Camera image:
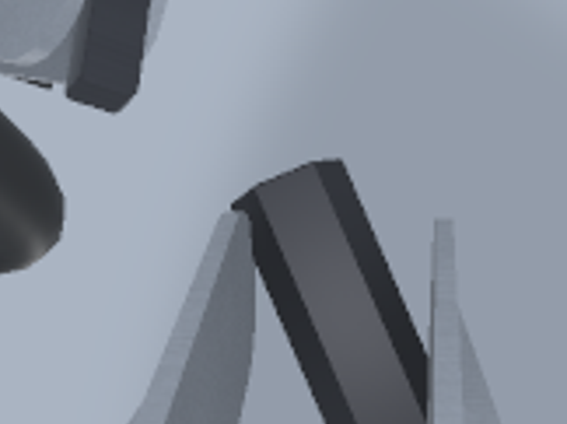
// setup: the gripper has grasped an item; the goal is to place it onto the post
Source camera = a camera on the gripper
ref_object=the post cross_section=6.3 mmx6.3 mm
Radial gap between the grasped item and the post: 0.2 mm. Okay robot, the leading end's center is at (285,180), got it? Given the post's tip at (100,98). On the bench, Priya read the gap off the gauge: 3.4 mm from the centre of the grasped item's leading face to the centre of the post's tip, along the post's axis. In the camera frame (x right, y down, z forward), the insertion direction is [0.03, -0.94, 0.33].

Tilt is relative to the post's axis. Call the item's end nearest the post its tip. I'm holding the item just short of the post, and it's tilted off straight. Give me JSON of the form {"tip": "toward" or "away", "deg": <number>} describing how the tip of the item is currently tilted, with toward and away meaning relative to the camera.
{"tip": "toward", "deg": 13}
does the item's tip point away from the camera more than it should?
no
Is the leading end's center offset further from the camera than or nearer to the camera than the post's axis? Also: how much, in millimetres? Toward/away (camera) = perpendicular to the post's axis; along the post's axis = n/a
7.3 mm further
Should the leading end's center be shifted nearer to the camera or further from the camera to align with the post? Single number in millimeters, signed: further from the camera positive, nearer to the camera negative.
-7.3
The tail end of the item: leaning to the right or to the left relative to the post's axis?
Right
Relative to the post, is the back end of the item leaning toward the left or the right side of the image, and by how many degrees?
Toward the right side, 29 degrees
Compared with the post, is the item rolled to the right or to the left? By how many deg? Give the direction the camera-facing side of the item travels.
35 degrees left
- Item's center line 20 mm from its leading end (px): (352,334)
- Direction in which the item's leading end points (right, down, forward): [-0.40, -0.92, 0.00]
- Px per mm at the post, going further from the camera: 4.4
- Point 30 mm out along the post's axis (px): (60,361)
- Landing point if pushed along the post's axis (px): (287,154)
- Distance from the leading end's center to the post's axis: 22.8 mm
